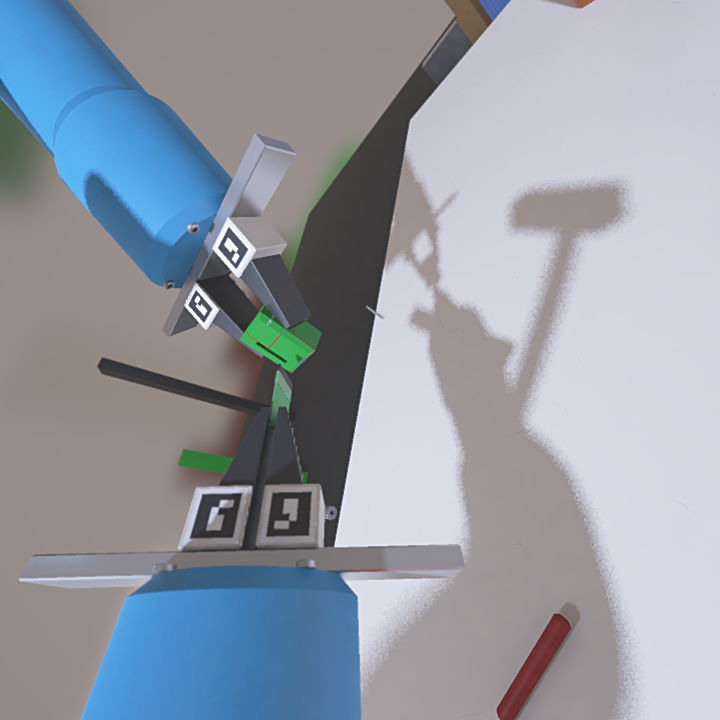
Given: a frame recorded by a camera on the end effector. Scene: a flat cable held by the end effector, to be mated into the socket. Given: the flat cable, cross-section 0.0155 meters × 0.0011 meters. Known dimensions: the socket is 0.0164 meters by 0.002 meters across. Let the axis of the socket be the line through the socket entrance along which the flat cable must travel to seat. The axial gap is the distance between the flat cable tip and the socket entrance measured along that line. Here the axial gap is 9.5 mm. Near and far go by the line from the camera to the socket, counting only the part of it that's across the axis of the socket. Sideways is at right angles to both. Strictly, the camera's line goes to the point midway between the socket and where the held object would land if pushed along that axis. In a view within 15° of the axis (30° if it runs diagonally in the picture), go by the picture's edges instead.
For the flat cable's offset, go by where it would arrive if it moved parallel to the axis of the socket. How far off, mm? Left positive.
-10 mm
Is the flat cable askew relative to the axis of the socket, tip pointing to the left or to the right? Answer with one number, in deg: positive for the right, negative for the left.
-12
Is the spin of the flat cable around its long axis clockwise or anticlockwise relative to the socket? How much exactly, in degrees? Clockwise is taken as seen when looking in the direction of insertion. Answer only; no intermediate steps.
40° clockwise
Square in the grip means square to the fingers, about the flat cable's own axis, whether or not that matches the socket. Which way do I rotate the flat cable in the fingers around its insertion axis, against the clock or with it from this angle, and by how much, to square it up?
With the clock, 11°
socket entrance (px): (271, 353)
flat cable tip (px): (285, 374)
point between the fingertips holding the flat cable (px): (278, 417)
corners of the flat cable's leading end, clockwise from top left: (278, 363), (280, 363), (292, 384), (290, 384)
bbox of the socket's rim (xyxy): [255, 341, 287, 363]
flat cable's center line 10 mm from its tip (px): (282, 392)
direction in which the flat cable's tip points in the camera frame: [-0.02, -0.76, 0.65]
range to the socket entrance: 14.9 cm
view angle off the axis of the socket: 46°
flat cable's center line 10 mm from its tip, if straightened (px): (278, 390)
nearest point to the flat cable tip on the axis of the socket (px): (264, 366)
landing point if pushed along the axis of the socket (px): (291, 360)
